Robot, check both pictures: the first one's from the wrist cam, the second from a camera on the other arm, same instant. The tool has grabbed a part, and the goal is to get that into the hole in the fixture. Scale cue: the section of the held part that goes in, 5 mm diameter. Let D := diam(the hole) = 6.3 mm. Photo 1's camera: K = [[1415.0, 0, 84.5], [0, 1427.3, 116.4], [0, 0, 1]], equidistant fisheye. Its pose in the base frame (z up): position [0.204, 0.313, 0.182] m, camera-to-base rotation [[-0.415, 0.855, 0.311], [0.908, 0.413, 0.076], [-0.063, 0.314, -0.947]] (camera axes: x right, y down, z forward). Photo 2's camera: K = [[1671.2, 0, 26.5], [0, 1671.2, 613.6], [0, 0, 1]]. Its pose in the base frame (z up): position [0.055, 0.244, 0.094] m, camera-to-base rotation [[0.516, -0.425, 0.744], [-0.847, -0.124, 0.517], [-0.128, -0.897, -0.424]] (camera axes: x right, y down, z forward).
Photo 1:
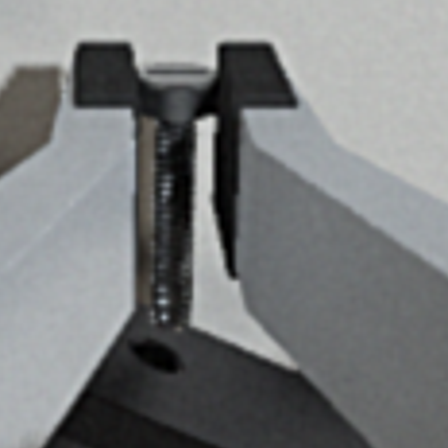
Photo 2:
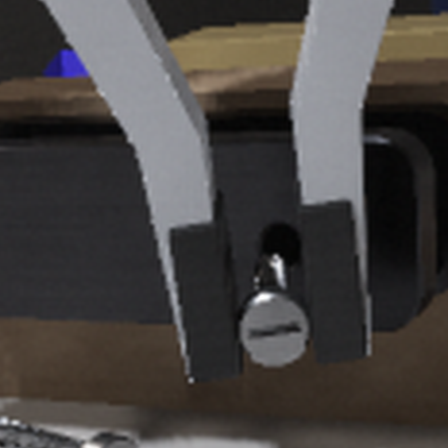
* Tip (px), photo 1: (171, 320)
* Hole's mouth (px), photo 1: (156, 355)
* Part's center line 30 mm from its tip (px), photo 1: (177, 73)
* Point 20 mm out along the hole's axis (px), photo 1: (234, 211)
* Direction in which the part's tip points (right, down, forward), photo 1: [0.00, 0.95, 0.32]
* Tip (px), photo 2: (271, 271)
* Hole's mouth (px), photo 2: (280, 247)
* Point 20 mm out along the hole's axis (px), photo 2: (220, 286)
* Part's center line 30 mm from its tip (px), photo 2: (274, 330)
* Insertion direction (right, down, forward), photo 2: [0.52, -0.42, 0.74]
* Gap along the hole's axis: 3.6 mm
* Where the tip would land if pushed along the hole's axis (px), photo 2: (281, 264)
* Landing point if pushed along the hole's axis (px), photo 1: (157, 345)

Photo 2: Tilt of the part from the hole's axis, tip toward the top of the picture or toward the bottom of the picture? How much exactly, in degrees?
Down, 3.9°

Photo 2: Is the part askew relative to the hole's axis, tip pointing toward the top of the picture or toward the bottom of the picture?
Down

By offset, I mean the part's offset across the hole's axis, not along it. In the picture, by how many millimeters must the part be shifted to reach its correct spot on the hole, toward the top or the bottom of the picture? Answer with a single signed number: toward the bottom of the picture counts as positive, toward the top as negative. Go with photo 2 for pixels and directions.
-2.4 mm

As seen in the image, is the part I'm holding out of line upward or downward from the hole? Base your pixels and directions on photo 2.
downward
